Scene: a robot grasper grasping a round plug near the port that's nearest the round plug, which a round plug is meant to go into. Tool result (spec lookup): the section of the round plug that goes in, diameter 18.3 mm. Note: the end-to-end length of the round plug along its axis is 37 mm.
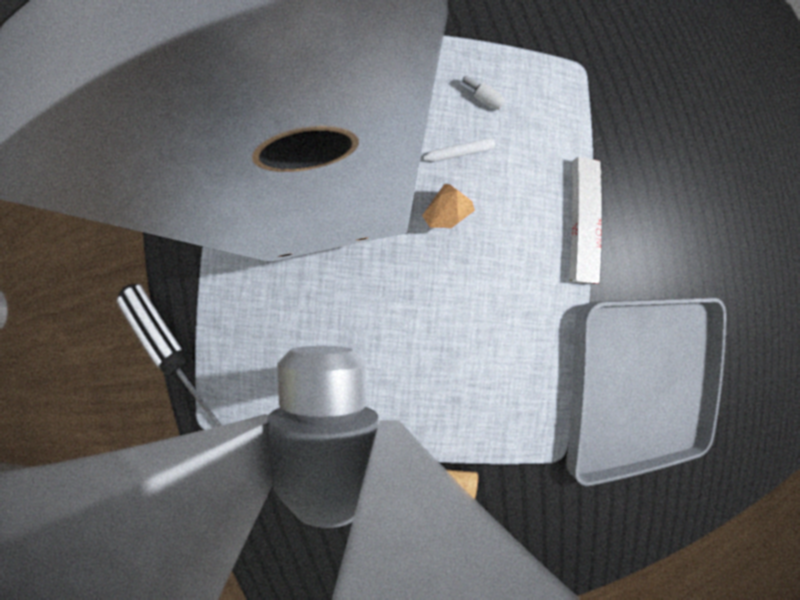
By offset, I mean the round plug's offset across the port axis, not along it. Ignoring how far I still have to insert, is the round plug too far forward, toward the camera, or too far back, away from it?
It's too far back.
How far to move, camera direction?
6.0 mm toward the camera.
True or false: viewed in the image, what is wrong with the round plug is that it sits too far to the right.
False
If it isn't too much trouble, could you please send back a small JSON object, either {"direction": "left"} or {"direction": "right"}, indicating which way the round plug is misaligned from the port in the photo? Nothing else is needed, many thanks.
{"direction": "left"}
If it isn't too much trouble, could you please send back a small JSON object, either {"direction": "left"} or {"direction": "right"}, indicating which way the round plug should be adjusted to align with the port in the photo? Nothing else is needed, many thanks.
{"direction": "right"}
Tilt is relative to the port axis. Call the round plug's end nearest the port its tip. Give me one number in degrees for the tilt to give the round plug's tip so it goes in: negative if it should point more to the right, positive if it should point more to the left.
+11°
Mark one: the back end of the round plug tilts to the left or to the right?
left
